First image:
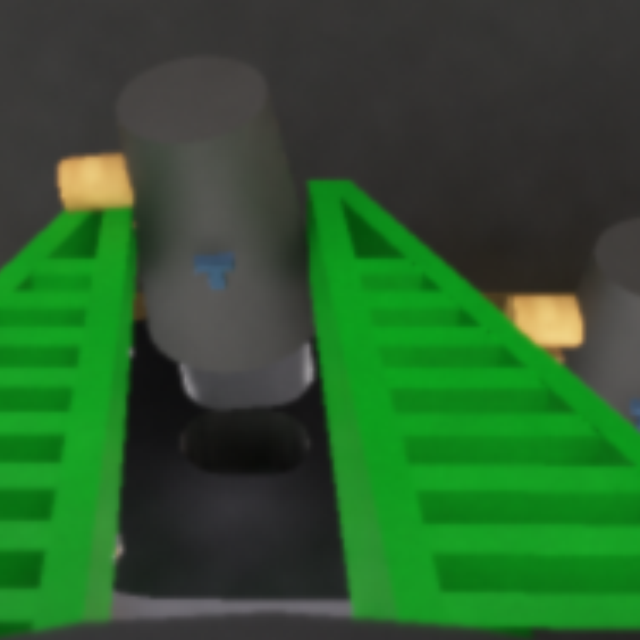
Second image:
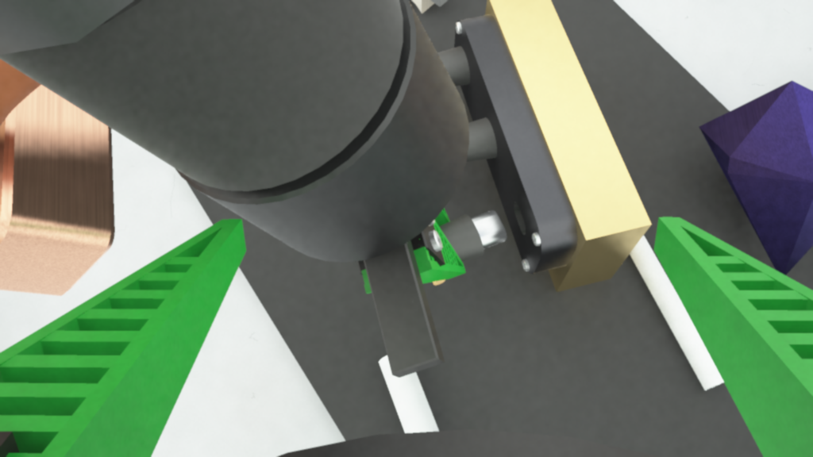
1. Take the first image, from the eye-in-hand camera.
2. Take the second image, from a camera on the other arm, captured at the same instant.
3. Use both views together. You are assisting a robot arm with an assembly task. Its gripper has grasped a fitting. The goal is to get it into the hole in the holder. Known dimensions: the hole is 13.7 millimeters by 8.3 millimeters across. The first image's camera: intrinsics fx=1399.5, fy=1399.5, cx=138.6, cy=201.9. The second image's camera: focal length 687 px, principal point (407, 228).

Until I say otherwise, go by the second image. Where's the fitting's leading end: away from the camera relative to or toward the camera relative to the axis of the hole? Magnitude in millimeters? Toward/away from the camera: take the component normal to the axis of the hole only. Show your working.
The second image: leading end at (499, 225), hole at (519, 218)
The first image: leading end at (249, 378), hole at (245, 441)
Let g be the gap along the axis, d the offset away from the second image's camera, and s the offset downward in the second image
s ≈ 0.7 mm
In the second image it looks 8.2 mm out along the axis: 0.97 g + 0.26 d = 8.2
In the first image it looks 6.6 mm out along the axis: 0.58 g + 0.77 d + 0.28 s = 6.6
Solving: g = 7.8 mm, d = 2.4 mm
Answer: away, 2.4 mm

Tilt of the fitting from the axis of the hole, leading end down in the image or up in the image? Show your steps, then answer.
Leading end at (499, 225)
10 mm back along its center line: (476, 233)
If it were straight, that would be at (474, 230)
The difference has a component of 3.2 px down in the image
At about 2.57 px/mm, that's 3.2 / 2.57 = 1.2 mm
Its rear end leans asin(1.2 / 10) = 7° that way, so its leading end points up in the image
Answer: up

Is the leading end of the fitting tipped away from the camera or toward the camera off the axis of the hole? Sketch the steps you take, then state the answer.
If it were straight, the fitting would be seen about 77° from end-on
It's seen about 73° from end-on
Its rear end leans 77 - 73 = 4° toward the camera, so its leading end points away from the camera
Answer: away
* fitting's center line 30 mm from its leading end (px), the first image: (208, 180)
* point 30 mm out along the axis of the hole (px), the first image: (251, 252)
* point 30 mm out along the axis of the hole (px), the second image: (445, 236)
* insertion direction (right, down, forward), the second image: [0.97, -0.23, 0.10]
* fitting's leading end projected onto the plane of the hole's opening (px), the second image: (518, 220)
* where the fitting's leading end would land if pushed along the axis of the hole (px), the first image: (247, 422)
